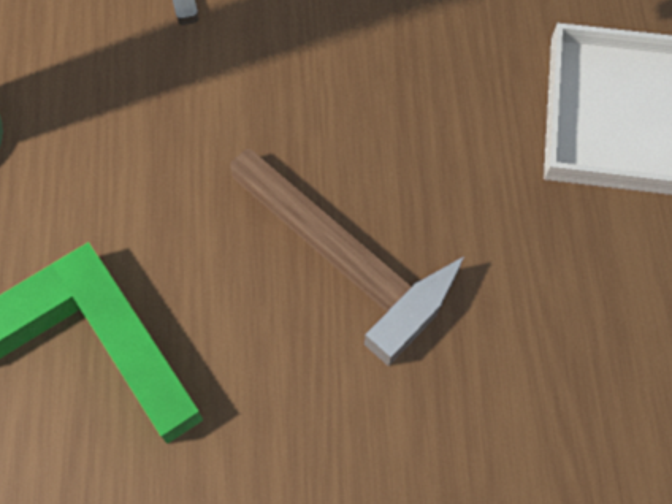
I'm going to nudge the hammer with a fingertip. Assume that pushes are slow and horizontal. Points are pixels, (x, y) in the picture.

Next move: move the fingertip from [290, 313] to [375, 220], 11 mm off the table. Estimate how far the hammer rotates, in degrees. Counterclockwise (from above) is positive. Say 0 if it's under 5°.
-37
